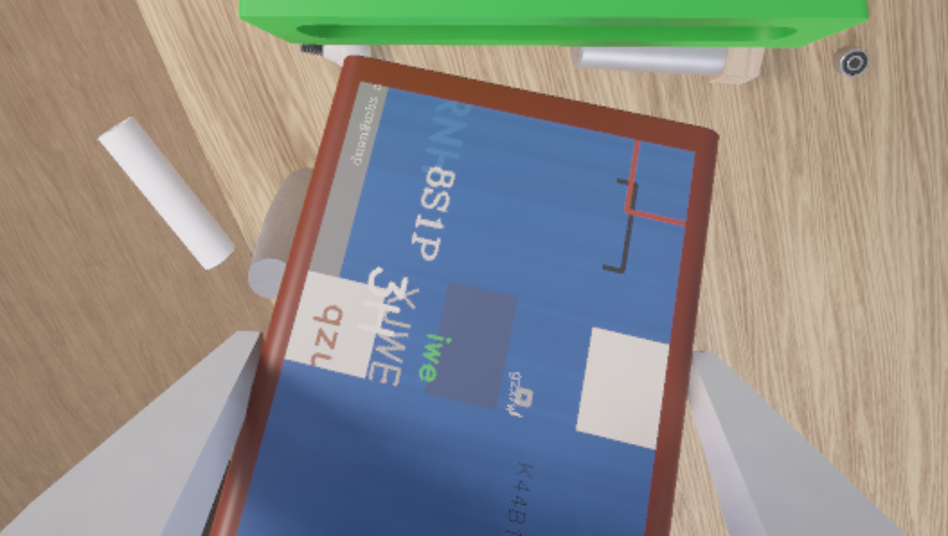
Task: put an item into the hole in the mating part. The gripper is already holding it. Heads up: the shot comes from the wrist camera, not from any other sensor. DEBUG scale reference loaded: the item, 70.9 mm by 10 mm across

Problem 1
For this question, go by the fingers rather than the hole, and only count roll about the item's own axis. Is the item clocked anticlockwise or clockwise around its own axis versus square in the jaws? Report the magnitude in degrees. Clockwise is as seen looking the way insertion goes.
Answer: 0 degrees
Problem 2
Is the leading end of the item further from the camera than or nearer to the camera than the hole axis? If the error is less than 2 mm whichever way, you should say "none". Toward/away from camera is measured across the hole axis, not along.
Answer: Further
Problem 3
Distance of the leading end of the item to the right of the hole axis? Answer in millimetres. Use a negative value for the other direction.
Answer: -1.3
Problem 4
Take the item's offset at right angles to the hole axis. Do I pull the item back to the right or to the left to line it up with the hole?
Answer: right
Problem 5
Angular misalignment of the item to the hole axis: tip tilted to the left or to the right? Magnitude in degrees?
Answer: Right, 10 degrees
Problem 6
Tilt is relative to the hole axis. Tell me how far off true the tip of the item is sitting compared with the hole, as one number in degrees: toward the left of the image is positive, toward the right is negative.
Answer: -10°
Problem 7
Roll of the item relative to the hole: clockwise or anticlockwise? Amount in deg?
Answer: Clockwise, 4 degrees
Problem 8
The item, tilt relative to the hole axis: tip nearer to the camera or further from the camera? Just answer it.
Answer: Further
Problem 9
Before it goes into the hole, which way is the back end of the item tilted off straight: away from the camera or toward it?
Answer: The back end is tilted 11° toward the camera.
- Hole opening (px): (536, 33)
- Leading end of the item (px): (527, 97)
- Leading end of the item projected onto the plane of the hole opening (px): (528, 60)
